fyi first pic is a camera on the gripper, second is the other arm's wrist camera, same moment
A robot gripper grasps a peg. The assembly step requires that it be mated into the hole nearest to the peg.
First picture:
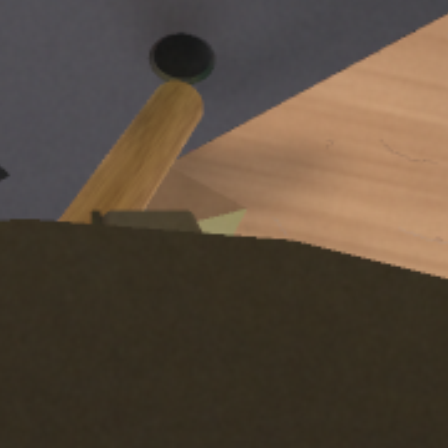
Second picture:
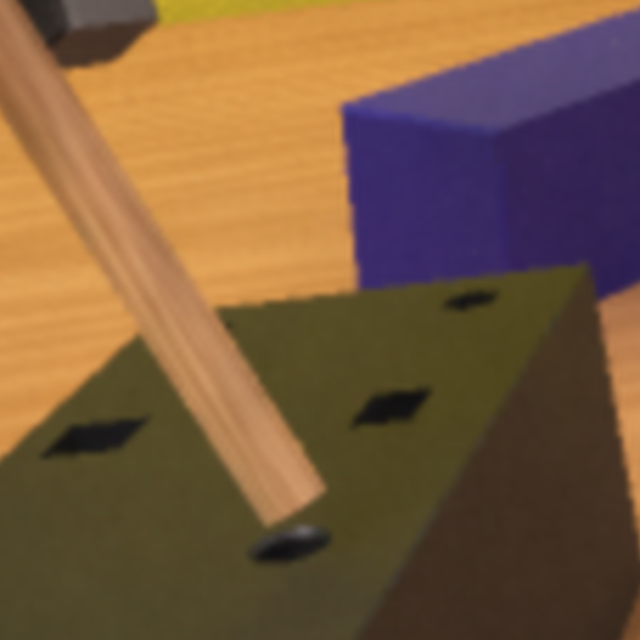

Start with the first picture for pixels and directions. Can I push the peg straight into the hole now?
No. Tilt the peg's rear end 12° to the right and 19° further from the camera, pivoting on its tip. Move the peg 3 mm nearer to the camera. Then push it straight in.
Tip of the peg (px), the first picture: (177, 106)
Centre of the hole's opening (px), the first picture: (182, 59)
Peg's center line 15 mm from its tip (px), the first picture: (143, 155)
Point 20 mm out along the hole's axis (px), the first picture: (172, 179)
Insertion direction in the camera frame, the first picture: [0.14, -0.63, 0.77]
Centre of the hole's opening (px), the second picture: (289, 545)
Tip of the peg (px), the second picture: (294, 505)
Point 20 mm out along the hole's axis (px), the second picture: (234, 325)
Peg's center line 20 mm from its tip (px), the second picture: (164, 301)
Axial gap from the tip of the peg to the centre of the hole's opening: 5 mm
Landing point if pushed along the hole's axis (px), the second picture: (306, 554)
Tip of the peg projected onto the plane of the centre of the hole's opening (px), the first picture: (179, 80)
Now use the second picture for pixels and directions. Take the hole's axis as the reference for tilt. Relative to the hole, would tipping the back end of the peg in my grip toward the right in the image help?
Yes
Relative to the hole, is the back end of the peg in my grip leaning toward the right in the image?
No
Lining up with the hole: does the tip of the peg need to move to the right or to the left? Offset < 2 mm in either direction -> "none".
none
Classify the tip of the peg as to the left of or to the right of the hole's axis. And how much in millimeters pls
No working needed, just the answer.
1 mm right
